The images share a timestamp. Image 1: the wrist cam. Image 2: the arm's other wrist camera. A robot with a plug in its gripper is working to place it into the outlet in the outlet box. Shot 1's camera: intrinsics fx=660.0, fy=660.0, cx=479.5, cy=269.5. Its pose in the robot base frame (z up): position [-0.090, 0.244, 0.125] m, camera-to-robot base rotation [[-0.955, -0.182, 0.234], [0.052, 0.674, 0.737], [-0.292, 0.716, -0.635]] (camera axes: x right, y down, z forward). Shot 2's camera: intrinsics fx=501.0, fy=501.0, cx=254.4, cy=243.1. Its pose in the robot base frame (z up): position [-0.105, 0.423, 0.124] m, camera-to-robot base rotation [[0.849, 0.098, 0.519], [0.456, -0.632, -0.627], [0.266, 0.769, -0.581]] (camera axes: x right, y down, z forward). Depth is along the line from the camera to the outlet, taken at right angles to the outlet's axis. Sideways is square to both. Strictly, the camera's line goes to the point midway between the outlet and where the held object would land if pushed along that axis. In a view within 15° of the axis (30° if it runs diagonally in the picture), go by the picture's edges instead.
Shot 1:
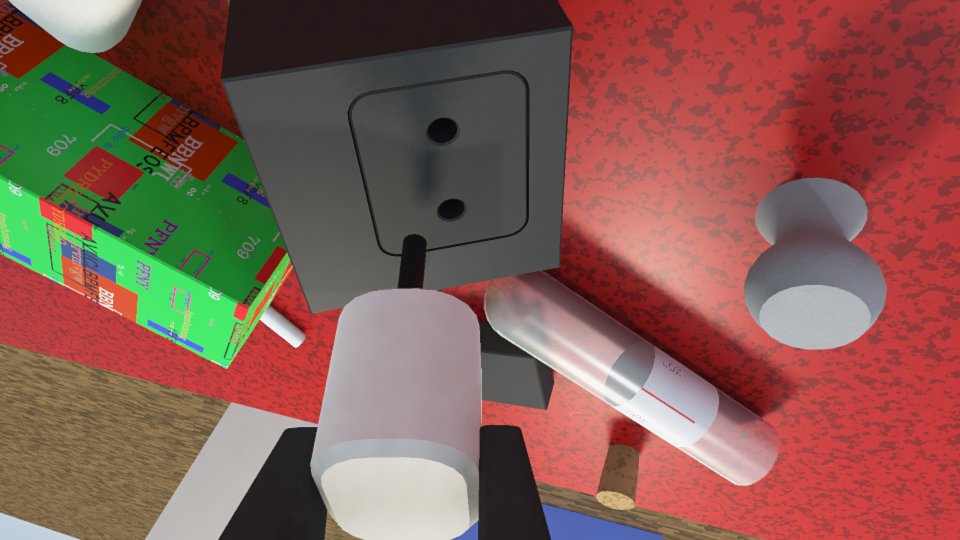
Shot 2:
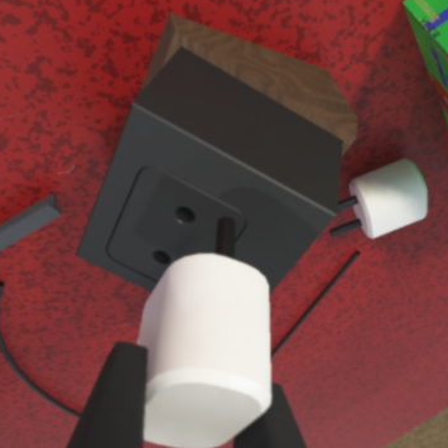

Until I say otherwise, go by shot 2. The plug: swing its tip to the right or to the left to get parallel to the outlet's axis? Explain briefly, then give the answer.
Tip at [209, 245]
30 mm back along its center line: [200, 348]
If it were straight, that would be at [175, 336]
The difference has a component of 28.5 px to the right
At about 4.76 px/mm, that's 28.5 / 4.76 = 6.0 mm
Its tail end leans asin(6.0 / 30) = 12° that way, so its tip points to the left
Final answer: right
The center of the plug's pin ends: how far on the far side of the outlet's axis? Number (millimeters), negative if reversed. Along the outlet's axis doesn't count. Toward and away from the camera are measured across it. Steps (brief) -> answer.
Shot 2: tip at [209, 245], outlet at [172, 237]
Shot 1: tip at [419, 276], outlet at [447, 173]
Let g be the gap along the axis, d the offset away from shot 2's camera, and s the offset to the right in shot 2
s ≈ 10.0 mm
In shot 2 it looks -2.2 mm out along the axis: 0.69 g + 0.73 d - 0.04 s = -2.2
In shot 1 it looks 17.6 mm out along the axis: 0.63 g - 0.77 d - 0.02 s = 17.6
Solving: g = 11.7 mm, d = -13.5 mm
Final answer: -13.5
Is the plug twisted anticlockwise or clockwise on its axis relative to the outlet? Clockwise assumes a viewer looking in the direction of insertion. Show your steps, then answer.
Across its tip, its midline runs from [202, 242] to [217, 248]
Matched to the outlet, that would run from [202, 243] to [217, 248]
So it's rolled about 2° clockwise
Final answer: clockwise
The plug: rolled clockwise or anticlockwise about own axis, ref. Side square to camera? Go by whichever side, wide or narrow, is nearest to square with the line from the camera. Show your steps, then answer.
Across its tip, its midline runs from [202, 242] to [217, 248]
Square to the camera, that would run from [201, 244] to [218, 246]
So it's rolled about 21° clockwise
Final answer: clockwise
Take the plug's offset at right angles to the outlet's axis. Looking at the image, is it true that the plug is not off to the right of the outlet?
No
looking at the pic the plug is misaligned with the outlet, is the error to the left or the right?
to the right
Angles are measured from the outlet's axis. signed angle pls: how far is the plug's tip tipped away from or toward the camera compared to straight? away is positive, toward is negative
-2°
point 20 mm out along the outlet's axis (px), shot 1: [467, 246]
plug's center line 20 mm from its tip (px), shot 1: [412, 361]
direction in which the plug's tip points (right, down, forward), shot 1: [0.00, -0.72, 0.69]
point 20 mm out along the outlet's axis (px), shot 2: [149, 286]
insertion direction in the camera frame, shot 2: [0.17, -0.63, 0.76]
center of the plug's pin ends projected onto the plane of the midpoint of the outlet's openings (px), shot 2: [220, 218]
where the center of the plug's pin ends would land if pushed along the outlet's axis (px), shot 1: [411, 235]
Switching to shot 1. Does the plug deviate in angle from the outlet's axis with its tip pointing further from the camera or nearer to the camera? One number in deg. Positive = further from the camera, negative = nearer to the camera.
2
